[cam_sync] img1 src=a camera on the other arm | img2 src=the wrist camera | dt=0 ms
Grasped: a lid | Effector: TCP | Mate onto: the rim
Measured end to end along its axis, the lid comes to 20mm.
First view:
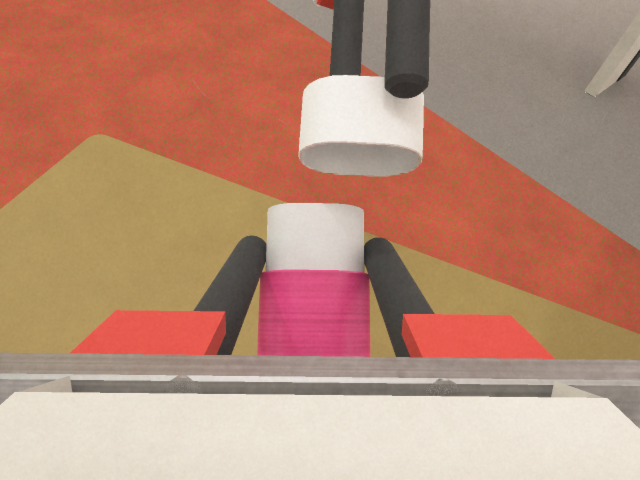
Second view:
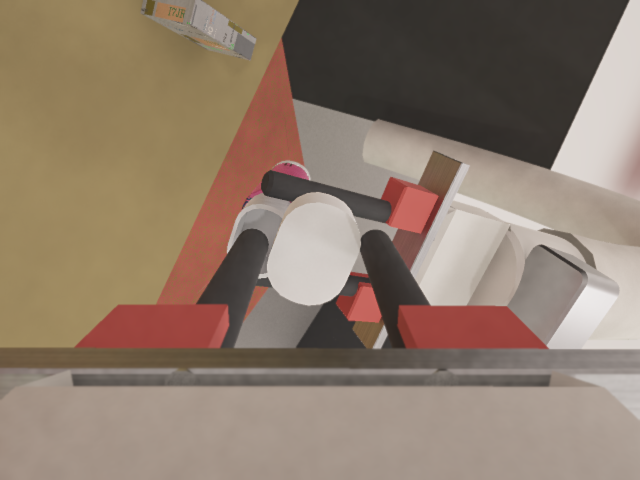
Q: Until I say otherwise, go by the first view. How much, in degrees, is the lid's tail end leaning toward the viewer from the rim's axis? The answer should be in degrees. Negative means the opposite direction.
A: 1
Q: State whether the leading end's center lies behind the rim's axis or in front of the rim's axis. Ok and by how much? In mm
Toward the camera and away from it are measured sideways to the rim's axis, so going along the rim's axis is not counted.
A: in front, 19.2 mm
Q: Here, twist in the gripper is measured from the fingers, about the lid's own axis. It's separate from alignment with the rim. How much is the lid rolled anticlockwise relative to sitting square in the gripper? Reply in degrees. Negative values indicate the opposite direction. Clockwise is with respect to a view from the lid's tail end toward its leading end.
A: -22
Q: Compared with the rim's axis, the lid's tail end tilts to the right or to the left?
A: right
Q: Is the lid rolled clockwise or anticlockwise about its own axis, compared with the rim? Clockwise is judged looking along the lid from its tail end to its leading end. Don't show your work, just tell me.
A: clockwise
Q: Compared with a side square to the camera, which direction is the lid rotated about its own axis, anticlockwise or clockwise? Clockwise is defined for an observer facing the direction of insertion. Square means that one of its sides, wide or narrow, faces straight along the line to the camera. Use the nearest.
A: anticlockwise
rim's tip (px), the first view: (315, 212)
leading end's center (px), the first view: (359, 161)
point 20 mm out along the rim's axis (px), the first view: (316, 157)
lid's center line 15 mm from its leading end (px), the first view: (361, 114)
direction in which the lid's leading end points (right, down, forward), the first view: [-0.06, 0.98, -0.16]
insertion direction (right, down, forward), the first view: [-0.01, 0.98, -0.19]
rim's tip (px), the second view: (259, 242)
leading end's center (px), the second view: (313, 239)
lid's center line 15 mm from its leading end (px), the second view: (313, 251)
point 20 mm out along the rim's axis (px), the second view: (250, 259)
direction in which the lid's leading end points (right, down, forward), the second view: [-0.01, -0.29, 0.96]
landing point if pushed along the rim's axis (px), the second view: (314, 230)
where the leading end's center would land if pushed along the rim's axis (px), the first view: (359, 196)
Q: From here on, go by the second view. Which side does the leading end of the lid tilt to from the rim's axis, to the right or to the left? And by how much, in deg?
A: left, 2°
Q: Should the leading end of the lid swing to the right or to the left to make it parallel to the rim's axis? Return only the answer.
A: right
